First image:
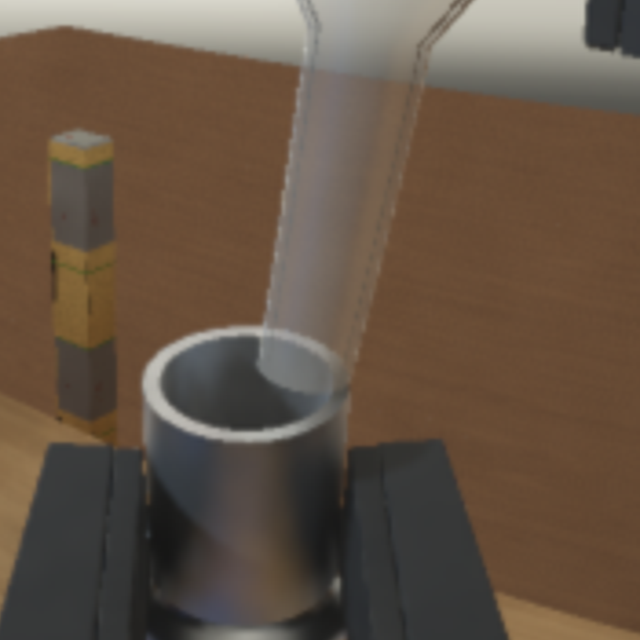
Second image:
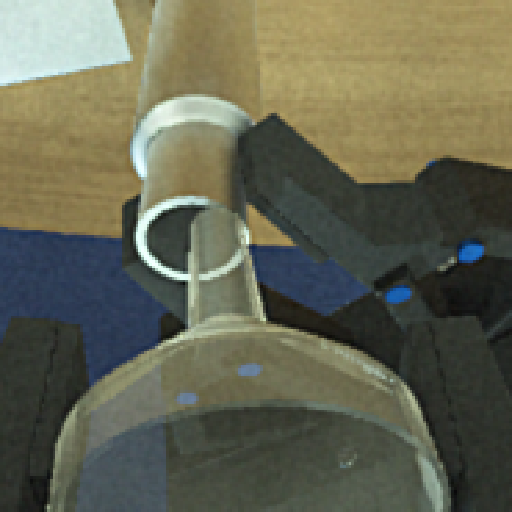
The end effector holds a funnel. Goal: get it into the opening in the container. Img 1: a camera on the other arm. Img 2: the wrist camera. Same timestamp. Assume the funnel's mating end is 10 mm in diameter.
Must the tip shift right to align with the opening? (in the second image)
no
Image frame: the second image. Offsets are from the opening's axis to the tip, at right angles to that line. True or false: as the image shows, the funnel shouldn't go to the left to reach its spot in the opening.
False
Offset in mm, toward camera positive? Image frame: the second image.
3.2 mm
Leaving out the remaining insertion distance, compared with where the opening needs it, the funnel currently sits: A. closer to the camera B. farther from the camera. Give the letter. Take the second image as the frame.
A
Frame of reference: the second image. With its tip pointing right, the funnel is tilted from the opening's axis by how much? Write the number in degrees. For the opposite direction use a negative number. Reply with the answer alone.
-3
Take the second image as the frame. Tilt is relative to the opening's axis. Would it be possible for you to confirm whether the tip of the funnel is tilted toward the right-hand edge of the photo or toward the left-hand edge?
It is tilted toward the left-hand edge.
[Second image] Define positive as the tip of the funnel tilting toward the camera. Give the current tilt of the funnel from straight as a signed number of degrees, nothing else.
-10
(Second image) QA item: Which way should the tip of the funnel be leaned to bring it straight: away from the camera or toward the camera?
The tip should be leaned 10° toward the camera.
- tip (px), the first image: [304, 370]
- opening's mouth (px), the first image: [246, 380]
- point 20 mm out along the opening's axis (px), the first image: [248, 173]
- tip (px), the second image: [216, 229]
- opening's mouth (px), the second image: [192, 240]
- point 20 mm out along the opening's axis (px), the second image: [186, 330]
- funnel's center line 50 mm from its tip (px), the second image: [241, 452]
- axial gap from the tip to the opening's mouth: 0.9 mm
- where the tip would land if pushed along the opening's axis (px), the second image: [217, 225]
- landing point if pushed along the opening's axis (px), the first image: [304, 378]
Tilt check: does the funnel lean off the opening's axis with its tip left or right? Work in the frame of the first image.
left
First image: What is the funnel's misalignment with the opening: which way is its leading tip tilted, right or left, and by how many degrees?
Left, 9 degrees
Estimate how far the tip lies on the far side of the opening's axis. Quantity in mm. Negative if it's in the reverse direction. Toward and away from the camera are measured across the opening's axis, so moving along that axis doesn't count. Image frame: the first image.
0.4
